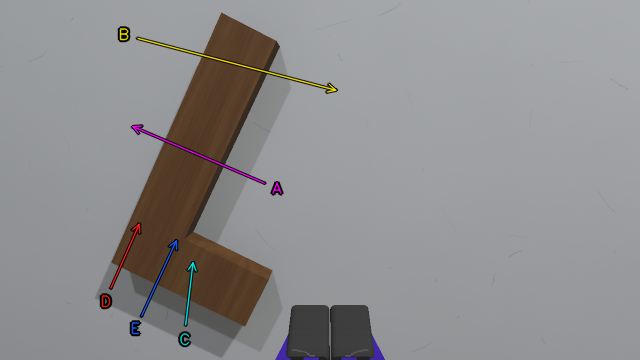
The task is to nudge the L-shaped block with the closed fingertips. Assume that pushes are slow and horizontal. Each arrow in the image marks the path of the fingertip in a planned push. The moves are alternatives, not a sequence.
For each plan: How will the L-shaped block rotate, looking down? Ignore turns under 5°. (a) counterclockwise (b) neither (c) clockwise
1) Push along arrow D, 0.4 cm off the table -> c
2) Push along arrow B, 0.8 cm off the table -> c
